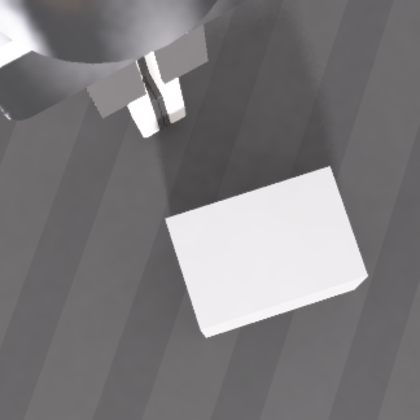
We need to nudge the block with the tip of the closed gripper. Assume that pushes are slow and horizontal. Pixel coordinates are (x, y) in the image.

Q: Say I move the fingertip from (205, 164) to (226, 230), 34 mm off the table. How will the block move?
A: It slides, and turns counterclockwise by about 15° (seen from above).
